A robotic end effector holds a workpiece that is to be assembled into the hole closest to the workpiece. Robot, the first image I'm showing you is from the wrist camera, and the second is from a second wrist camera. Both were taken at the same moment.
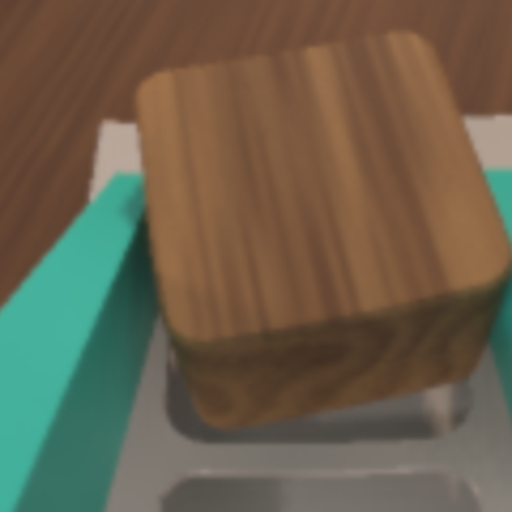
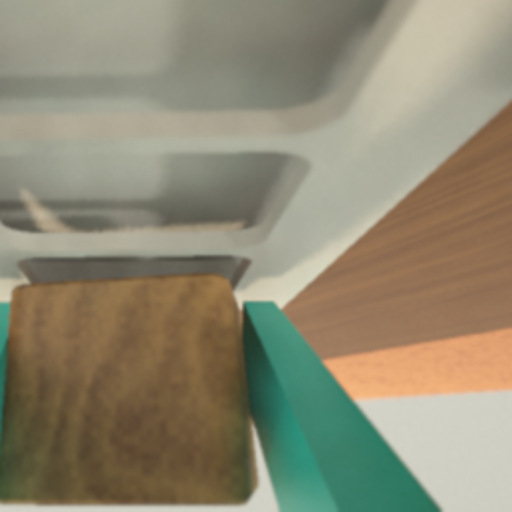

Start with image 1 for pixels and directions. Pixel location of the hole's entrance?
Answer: (316, 310)
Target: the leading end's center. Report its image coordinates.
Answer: (316, 286)
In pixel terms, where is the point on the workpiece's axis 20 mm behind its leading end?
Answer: (313, 195)
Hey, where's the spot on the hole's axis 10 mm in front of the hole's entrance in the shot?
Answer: (315, 270)
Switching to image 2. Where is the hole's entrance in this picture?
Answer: (134, 281)
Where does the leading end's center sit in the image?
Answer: (134, 298)
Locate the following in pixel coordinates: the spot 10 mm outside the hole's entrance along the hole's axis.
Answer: (135, 356)
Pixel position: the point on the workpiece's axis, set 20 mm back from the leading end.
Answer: (138, 458)
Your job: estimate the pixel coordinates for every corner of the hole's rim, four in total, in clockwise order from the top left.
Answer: (10, 257), (256, 254), (228, 299), (43, 301)
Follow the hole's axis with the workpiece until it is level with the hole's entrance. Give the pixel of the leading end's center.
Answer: (134, 284)
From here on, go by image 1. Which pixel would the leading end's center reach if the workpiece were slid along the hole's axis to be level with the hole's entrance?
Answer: (316, 293)
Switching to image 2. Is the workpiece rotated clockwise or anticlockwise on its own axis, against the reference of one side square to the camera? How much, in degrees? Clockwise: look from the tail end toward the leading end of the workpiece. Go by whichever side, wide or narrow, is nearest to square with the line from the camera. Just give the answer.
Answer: Anticlockwise, 11.6°
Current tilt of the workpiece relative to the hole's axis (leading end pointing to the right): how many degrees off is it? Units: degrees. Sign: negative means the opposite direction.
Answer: -0.6
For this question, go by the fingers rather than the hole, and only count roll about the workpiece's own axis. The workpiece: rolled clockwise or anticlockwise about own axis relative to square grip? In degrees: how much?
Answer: Anticlockwise, 11.9°
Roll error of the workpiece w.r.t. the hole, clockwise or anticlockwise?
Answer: Anticlockwise
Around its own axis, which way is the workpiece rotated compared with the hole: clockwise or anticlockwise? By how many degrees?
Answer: Anticlockwise, 11.2°
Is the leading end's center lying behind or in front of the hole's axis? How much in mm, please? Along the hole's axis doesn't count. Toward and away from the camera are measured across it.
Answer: Behind, 2.1 mm
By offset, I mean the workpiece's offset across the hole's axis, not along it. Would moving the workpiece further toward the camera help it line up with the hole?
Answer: Yes
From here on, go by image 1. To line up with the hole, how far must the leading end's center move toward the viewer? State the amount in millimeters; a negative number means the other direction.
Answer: 2.1
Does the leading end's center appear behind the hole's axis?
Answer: Yes
